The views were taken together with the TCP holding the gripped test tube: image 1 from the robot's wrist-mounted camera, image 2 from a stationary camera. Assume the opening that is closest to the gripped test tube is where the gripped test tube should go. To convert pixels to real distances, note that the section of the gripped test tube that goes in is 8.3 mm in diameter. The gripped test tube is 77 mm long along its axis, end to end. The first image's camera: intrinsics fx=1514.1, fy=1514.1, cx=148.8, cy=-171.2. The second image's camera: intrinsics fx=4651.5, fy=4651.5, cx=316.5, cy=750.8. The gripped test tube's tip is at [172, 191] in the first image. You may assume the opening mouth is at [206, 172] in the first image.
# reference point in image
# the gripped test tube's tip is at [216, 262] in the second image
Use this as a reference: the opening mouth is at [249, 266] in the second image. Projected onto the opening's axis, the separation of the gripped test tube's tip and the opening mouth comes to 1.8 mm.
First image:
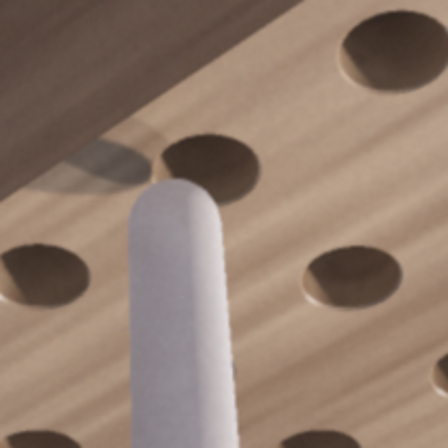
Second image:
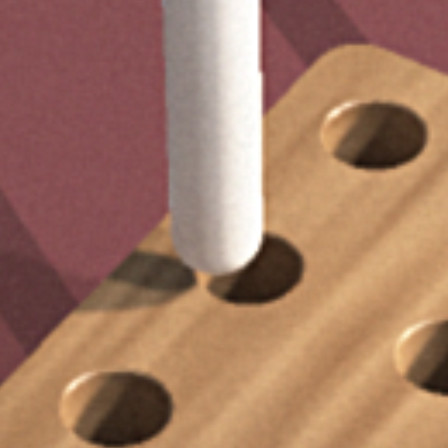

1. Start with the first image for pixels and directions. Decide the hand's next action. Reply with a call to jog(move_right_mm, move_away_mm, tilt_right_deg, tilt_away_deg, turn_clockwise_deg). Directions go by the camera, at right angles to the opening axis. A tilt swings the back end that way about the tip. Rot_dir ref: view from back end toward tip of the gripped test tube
jog(3.2, -0.2, 0, 0, 0)

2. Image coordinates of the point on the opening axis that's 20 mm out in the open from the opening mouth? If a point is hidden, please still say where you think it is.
[221, 361]

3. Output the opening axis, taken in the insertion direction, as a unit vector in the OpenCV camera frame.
[-0.03, -0.59, 0.81]

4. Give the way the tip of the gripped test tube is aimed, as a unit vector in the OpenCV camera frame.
[-0.02, -0.59, 0.81]

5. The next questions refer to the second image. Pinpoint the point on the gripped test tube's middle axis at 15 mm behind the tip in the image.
[213, 138]

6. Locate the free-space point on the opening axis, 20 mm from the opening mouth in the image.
[247, 101]

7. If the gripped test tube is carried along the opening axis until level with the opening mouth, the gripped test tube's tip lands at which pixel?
[217, 276]

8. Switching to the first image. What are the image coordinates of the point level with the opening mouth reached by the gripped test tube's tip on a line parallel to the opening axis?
[171, 176]

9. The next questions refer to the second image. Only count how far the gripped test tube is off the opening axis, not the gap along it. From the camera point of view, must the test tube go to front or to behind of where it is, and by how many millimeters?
To behind, 1 mm

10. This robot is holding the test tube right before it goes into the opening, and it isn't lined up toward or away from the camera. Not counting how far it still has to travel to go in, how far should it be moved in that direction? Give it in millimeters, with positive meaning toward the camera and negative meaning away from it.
-1 mm
